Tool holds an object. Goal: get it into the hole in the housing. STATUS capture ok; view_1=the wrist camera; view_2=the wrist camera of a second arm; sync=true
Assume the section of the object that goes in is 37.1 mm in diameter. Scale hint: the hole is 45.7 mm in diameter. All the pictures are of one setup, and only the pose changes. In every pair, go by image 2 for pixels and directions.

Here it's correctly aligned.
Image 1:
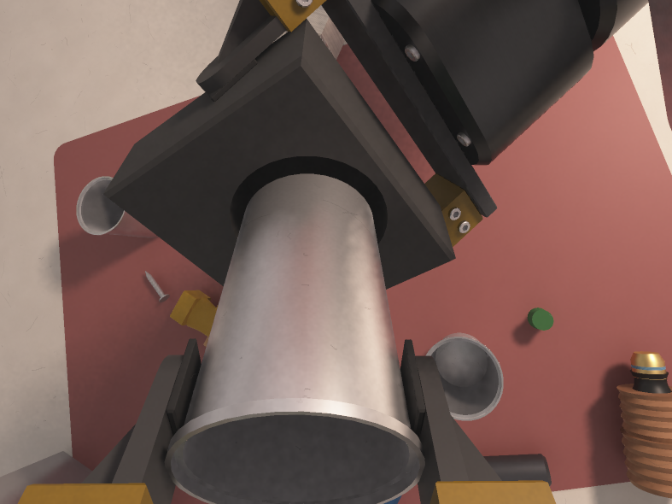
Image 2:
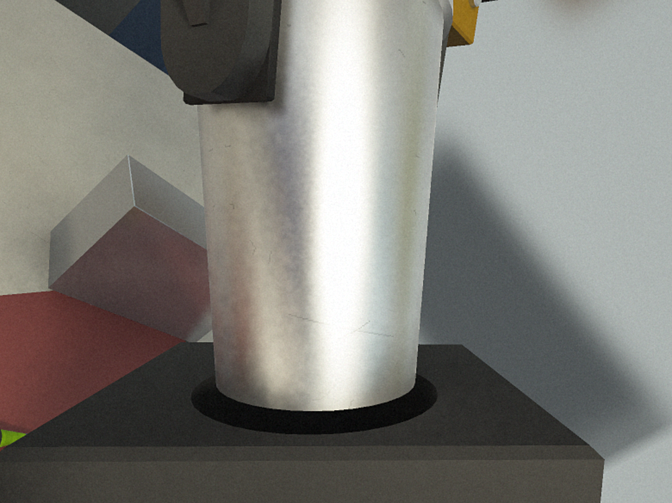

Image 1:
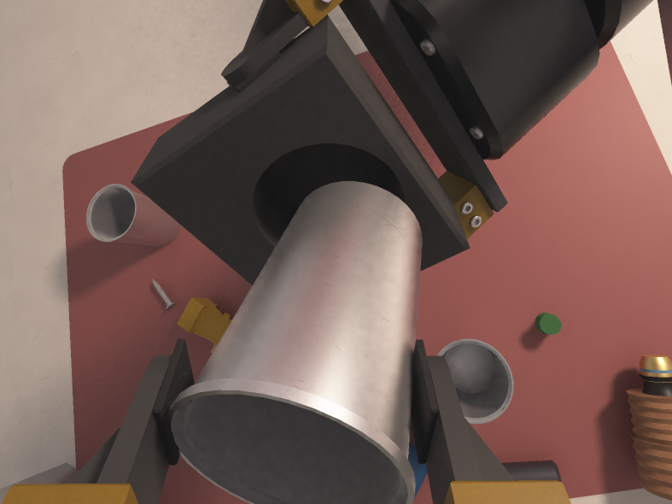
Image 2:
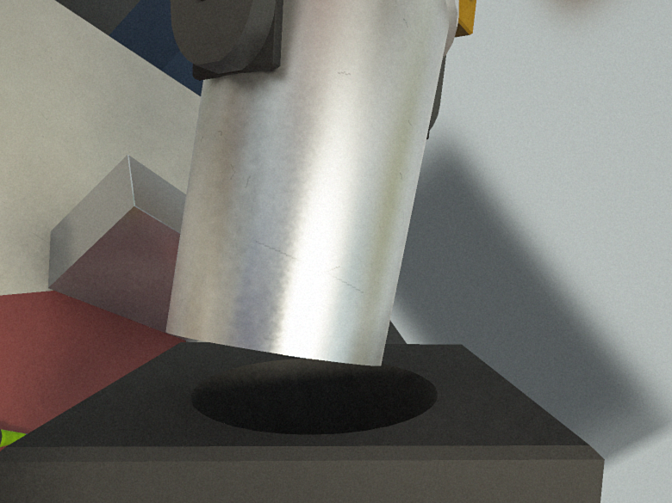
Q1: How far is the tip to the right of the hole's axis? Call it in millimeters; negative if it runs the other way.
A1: -7
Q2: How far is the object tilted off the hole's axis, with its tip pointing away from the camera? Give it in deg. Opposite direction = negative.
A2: -10.8
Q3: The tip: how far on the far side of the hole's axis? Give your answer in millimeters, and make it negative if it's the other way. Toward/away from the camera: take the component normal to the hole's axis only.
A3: -5
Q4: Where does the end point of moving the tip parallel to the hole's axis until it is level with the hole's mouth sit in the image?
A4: (277, 395)

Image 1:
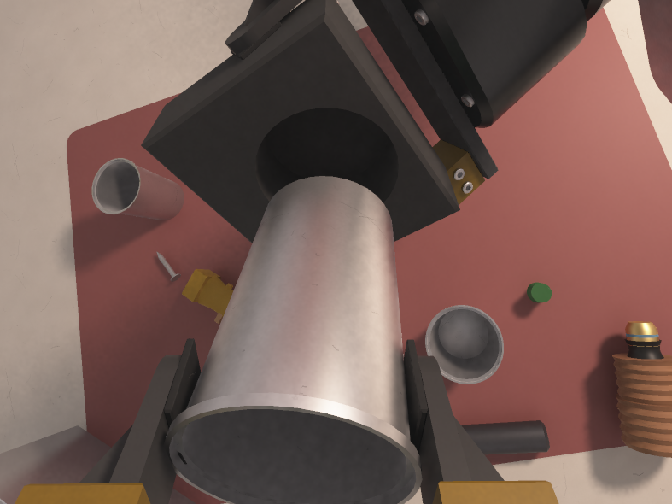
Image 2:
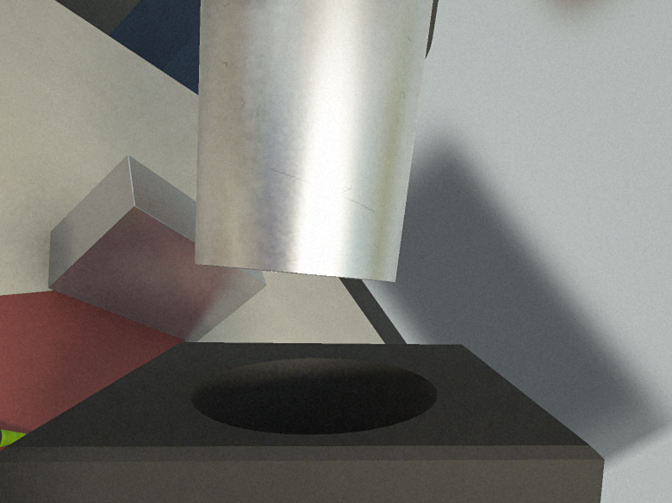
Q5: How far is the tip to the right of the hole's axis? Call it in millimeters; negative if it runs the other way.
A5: -4
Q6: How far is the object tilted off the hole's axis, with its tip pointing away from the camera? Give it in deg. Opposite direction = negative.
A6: -3.7
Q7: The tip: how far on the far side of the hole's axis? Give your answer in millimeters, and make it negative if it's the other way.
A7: 3
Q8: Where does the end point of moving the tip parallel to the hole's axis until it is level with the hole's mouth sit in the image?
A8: (298, 382)

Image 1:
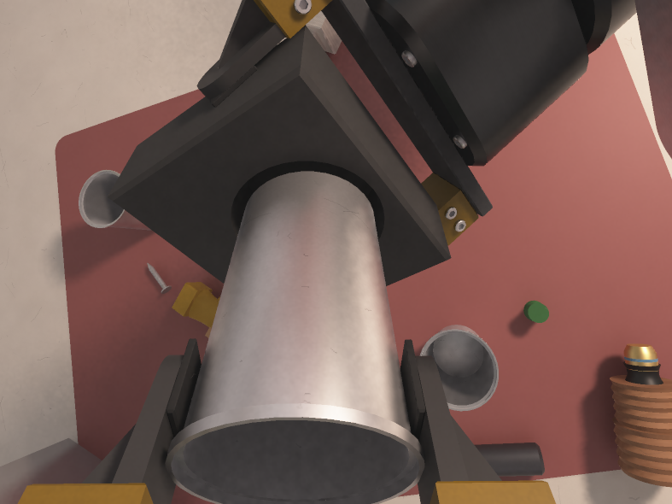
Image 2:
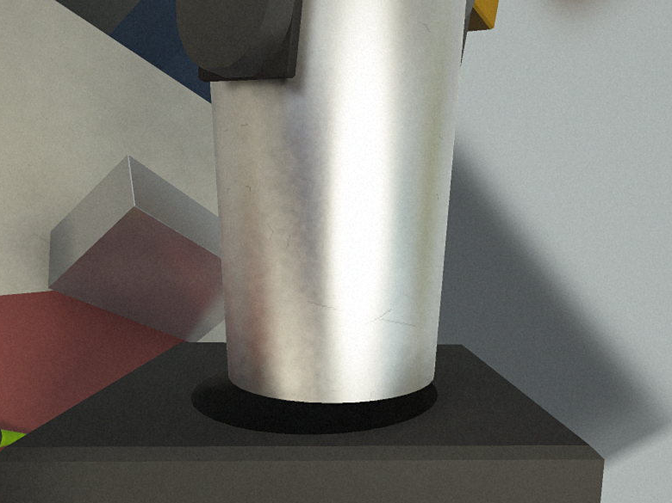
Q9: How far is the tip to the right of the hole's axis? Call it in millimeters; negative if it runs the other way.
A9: 3
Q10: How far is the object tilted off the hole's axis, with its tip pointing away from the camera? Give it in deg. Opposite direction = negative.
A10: -0.1
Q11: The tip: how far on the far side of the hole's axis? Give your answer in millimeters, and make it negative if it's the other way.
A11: -3
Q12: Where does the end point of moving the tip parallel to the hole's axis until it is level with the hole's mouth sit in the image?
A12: (332, 391)

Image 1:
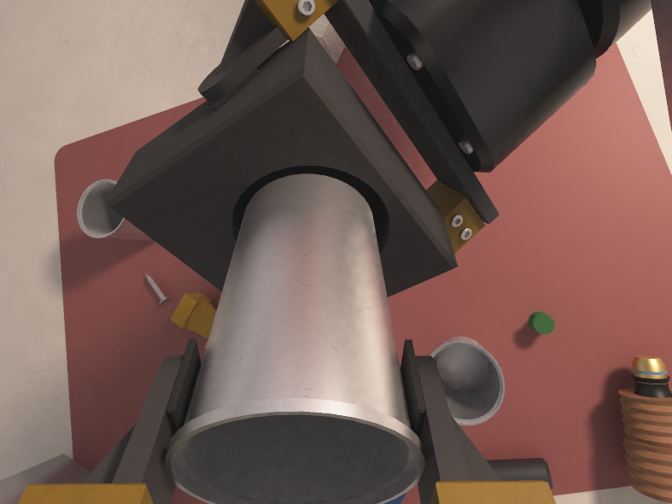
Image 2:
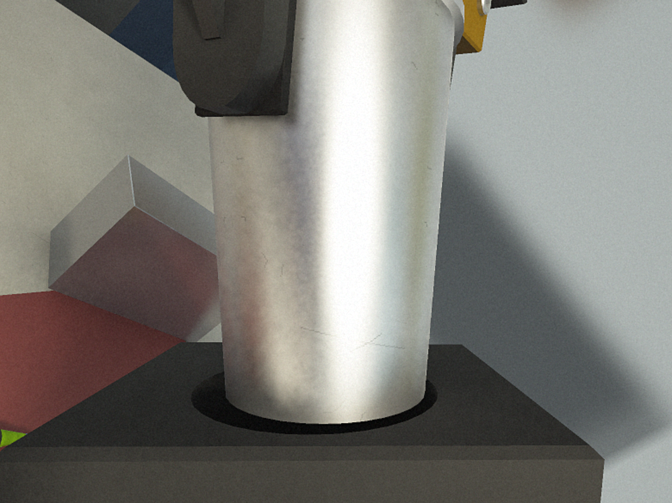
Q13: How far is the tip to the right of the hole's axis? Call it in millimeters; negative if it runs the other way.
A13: 2
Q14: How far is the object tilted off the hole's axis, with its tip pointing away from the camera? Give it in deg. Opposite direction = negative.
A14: 0.0
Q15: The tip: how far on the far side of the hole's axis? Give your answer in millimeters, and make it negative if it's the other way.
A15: -1
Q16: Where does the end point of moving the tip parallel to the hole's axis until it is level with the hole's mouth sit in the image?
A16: (326, 387)
